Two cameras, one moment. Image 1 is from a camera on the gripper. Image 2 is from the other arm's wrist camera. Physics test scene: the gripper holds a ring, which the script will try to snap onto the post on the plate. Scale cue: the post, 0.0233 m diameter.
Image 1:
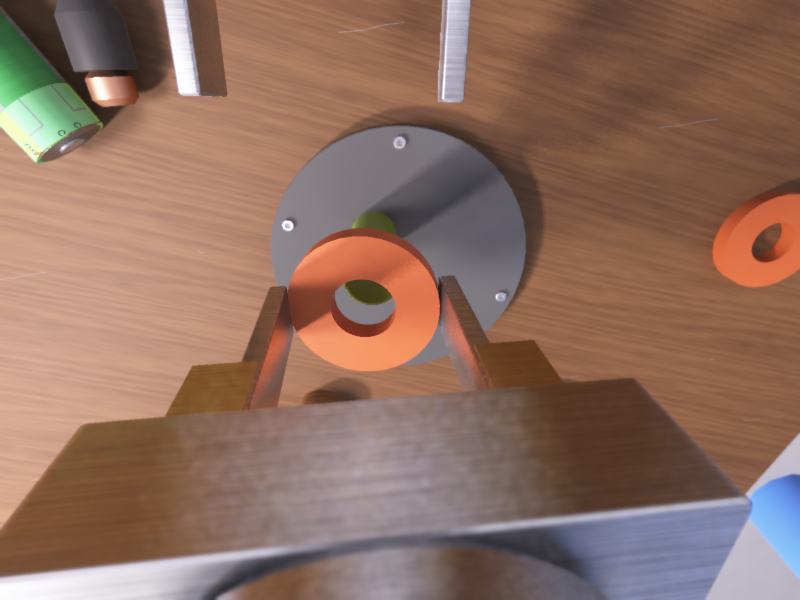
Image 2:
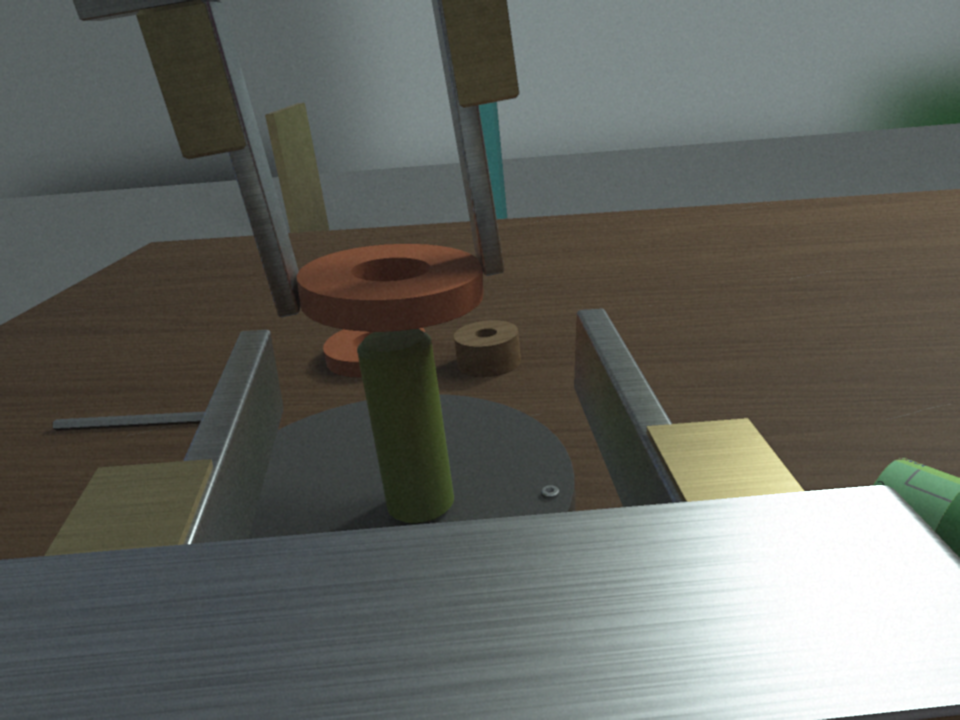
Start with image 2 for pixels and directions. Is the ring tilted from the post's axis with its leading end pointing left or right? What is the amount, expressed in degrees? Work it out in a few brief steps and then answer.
Leading end at [393, 298]
10 mm back along its center line: [390, 266]
If it were straight, that would be at [387, 266]
The difference has a component of 2.7 px right
At about 3.38 px/mm, that's 2.7 / 3.38 = 0.8 mm
Its rear end leans asin(0.8 / 10) = 5° that way, so its leading end points left
Final answer: left, 5°
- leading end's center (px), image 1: [366, 297]
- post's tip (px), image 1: [371, 282]
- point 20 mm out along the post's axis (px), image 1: [370, 305]
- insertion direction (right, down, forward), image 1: [-0.04, -0.46, 0.89]
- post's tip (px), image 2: [393, 338]
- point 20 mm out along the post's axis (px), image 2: [383, 277]
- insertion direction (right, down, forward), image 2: [0.10, 0.90, 0.42]
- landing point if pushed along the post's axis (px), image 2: [399, 336]
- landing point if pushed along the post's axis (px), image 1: [366, 283]

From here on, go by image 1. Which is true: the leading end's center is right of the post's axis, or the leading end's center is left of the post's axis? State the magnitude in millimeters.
left, 1.9 mm

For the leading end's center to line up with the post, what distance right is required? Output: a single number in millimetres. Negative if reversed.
1.9
